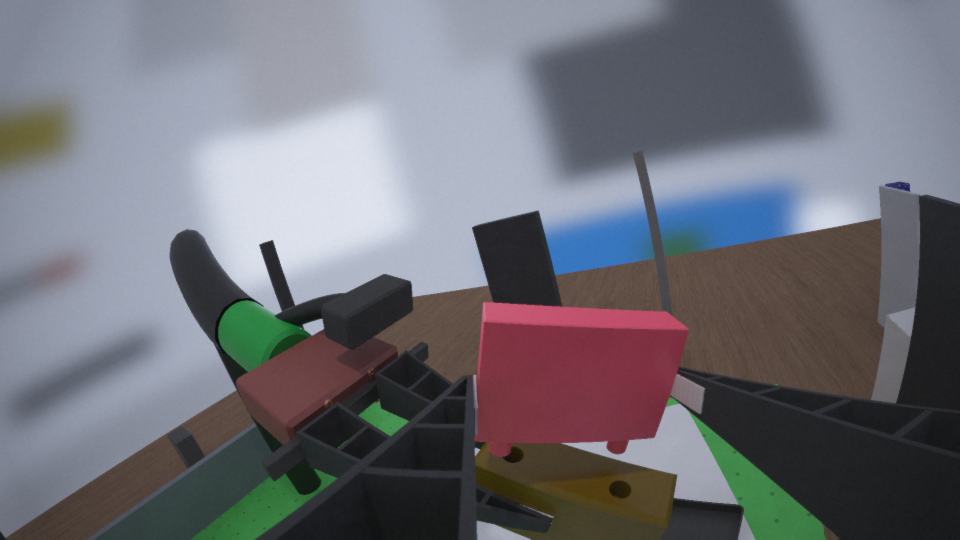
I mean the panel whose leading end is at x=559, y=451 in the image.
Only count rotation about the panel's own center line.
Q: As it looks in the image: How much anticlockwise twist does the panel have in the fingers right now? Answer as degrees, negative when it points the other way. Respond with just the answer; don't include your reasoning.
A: -1
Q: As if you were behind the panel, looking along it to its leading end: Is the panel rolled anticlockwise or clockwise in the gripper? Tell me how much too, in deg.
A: Clockwise, 1°
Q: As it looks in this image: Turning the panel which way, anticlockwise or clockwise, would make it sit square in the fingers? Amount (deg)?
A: Anticlockwise, 1°
